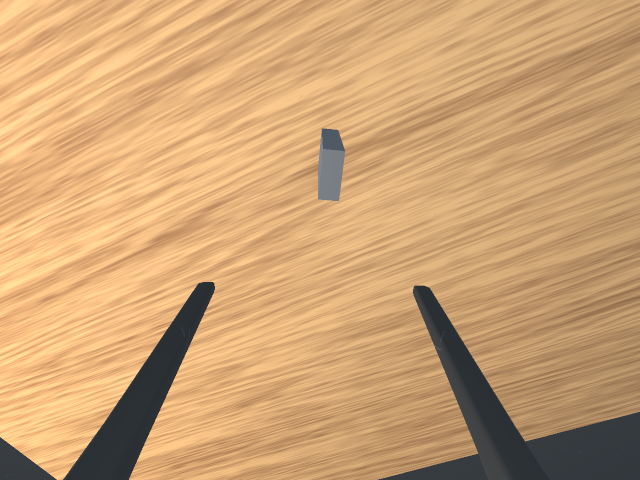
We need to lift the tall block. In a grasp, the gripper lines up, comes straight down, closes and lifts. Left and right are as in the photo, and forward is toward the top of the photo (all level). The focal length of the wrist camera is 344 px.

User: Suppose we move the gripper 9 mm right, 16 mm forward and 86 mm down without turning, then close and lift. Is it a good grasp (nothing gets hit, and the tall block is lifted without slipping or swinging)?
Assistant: No.

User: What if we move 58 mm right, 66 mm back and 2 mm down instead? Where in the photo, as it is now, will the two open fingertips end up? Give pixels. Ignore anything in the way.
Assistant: (357, 399) and (517, 401)

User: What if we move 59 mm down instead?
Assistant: (244, 224) and (385, 227)
